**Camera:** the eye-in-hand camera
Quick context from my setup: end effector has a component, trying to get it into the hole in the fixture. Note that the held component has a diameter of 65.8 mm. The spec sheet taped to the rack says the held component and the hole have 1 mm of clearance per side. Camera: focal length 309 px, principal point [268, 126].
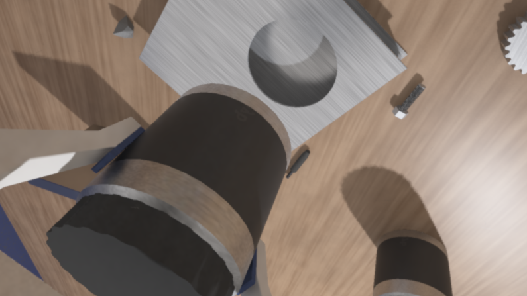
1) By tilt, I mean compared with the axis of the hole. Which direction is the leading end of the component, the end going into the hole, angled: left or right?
left

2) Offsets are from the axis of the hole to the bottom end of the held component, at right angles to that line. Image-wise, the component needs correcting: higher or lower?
Higher

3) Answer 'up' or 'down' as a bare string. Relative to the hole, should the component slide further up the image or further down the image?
up

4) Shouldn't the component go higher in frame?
Yes

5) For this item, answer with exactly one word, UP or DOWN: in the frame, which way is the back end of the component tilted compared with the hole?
DOWN

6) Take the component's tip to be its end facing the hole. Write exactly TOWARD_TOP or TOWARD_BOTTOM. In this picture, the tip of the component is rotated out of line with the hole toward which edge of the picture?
TOWARD_TOP

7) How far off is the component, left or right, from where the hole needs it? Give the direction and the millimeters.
5.4 mm left

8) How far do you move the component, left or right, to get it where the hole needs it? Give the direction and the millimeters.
5.4 mm right
